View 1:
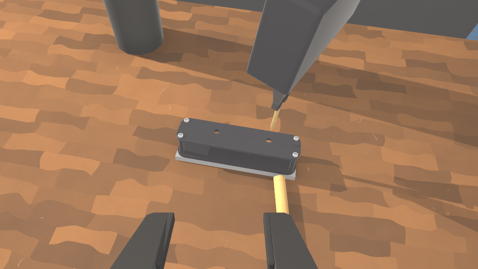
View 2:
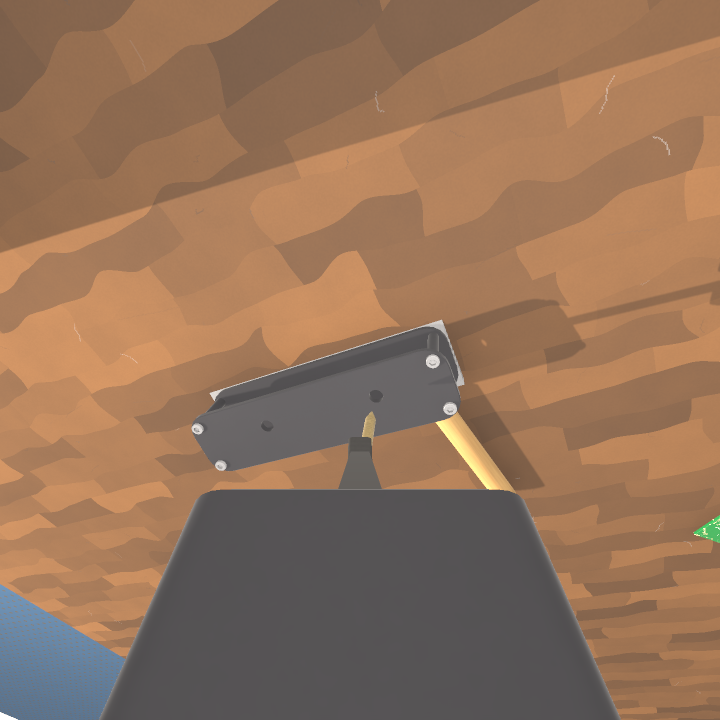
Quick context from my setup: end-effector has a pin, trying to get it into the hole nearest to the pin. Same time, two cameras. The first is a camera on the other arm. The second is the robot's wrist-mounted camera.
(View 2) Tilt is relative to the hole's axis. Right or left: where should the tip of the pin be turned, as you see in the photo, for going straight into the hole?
right
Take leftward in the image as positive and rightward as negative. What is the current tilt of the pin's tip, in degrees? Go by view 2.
2.5°
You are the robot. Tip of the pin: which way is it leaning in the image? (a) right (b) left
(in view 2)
b
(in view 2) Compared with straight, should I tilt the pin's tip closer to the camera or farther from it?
Closer to the camera.
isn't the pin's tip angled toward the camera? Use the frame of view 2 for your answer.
no
